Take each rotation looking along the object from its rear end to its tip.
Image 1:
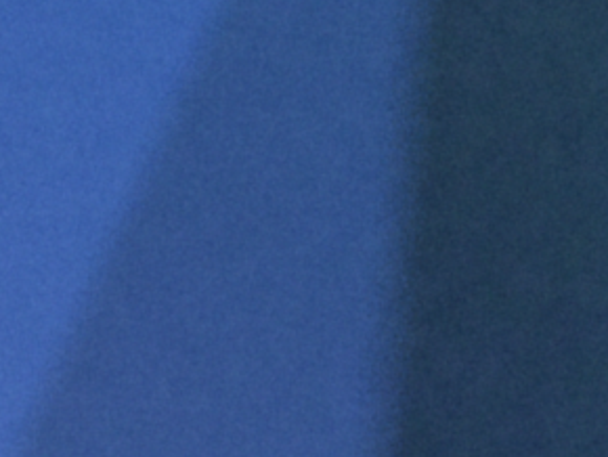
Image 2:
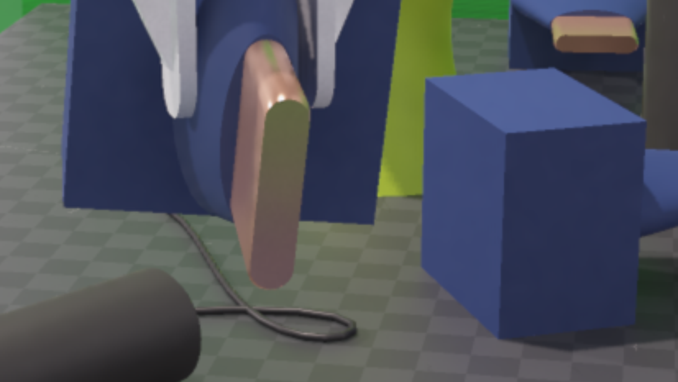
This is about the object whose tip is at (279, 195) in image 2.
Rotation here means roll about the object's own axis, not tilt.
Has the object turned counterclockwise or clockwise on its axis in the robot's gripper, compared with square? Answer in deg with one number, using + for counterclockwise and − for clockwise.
+5
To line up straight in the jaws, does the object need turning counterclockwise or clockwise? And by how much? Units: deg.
5° clockwise
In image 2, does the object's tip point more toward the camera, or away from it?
toward
